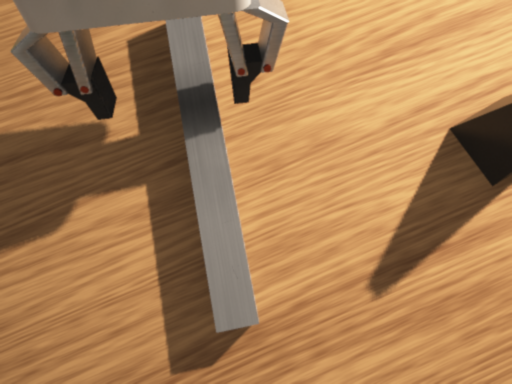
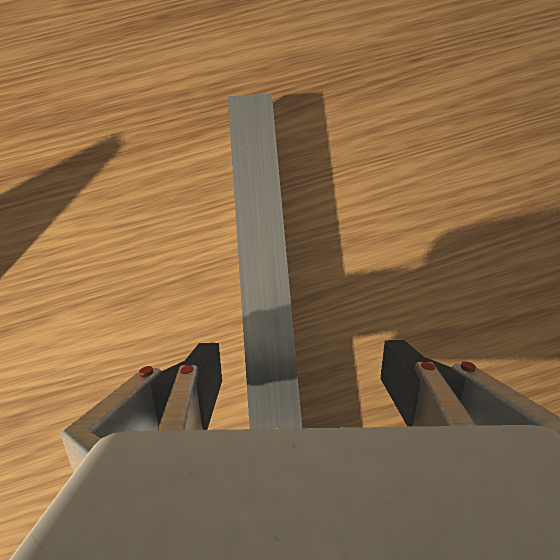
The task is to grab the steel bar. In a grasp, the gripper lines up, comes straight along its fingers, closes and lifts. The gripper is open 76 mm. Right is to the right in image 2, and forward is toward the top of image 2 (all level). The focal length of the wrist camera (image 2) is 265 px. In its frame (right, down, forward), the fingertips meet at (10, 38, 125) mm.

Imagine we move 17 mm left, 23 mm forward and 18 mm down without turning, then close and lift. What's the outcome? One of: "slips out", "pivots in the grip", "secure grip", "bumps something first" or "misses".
secure grip

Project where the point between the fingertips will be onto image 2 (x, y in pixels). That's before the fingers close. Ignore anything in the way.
(266, 311)
